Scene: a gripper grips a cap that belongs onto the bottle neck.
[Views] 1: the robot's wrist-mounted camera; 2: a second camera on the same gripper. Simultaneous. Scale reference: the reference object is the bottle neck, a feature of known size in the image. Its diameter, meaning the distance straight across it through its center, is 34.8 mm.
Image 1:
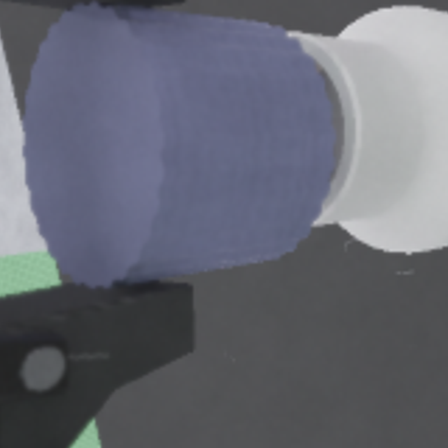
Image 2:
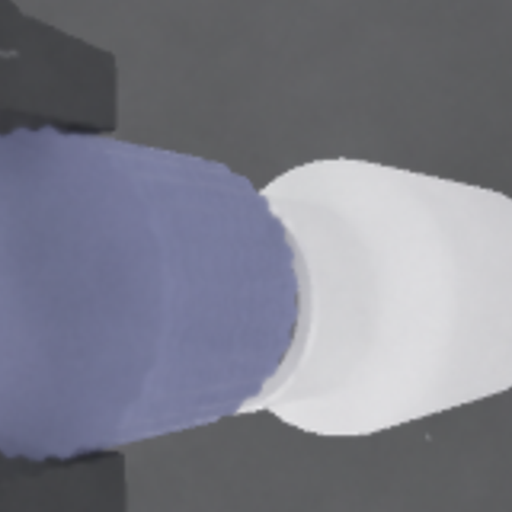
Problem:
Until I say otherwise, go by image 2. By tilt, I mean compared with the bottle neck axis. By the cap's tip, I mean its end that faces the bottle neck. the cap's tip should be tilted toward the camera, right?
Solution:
yes

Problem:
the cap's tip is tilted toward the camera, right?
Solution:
no

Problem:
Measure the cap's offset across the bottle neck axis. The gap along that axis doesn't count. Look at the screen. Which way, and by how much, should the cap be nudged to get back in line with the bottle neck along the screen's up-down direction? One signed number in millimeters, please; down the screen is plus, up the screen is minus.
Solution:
+2 mm

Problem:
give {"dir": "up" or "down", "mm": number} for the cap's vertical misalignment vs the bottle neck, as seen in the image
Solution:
{"dir": "up", "mm": 2}

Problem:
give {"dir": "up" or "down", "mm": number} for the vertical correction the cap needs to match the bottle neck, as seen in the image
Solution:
{"dir": "down", "mm": 2}

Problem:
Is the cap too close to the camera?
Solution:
No.

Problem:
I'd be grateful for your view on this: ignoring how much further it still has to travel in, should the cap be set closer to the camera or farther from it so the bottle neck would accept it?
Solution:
closer

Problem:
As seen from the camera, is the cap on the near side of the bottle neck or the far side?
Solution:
far
